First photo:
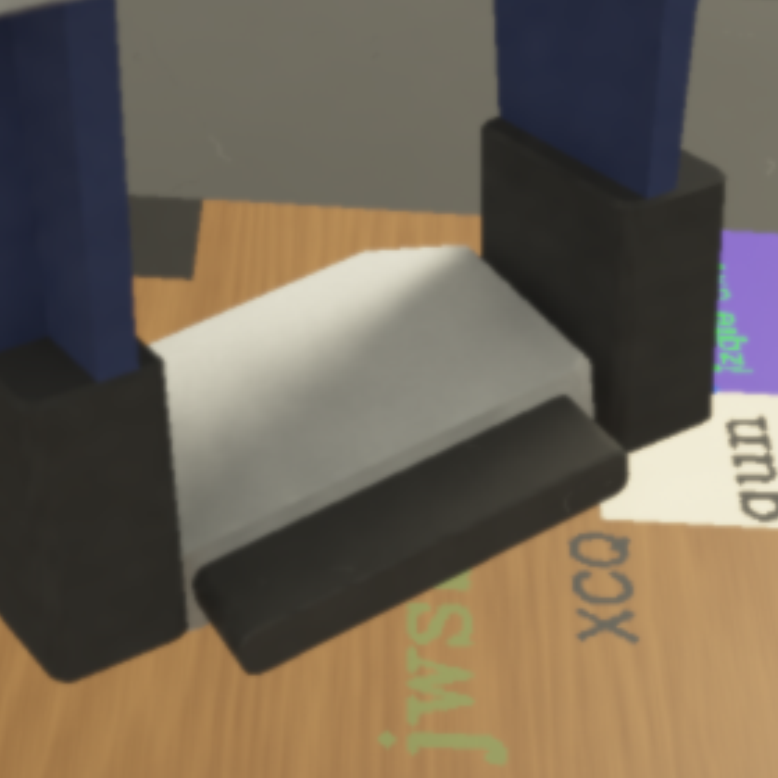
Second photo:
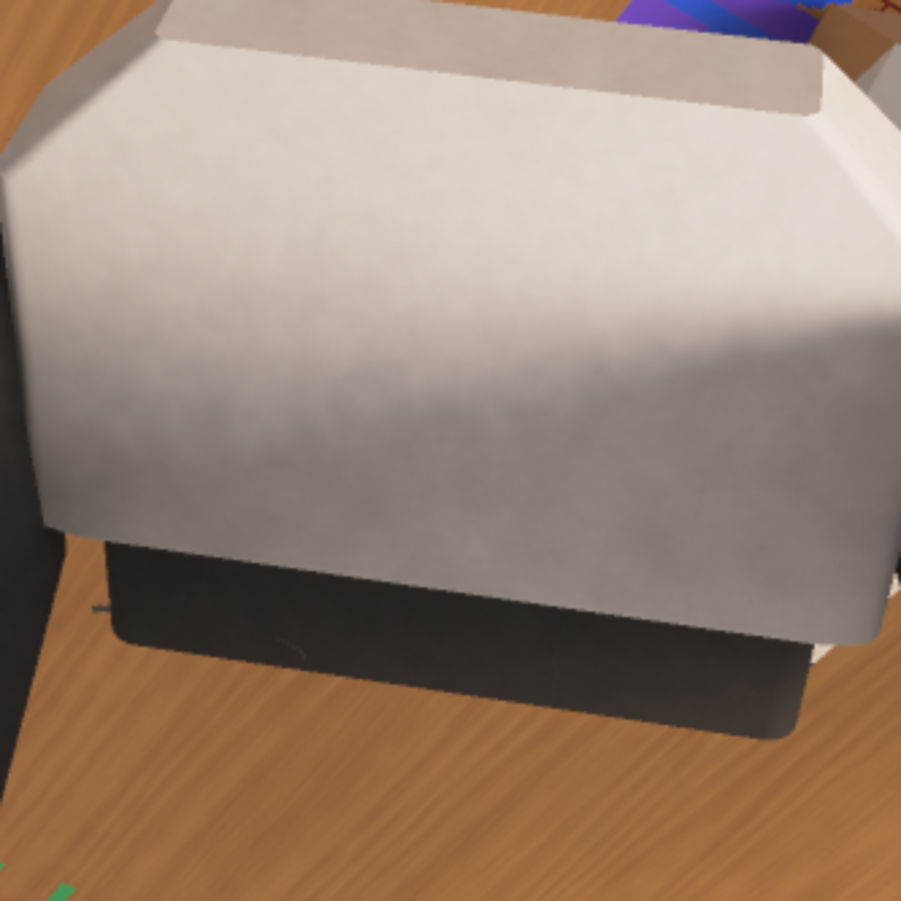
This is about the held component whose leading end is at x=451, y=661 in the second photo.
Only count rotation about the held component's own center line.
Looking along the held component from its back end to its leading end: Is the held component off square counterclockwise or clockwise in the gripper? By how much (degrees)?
10 degrees clockwise
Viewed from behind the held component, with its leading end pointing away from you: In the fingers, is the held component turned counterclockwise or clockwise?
clockwise
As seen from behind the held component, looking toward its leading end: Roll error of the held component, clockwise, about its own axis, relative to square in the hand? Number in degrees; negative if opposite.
10
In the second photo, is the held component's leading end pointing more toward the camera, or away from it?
away
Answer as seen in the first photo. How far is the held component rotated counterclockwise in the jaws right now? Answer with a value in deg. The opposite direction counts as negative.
10
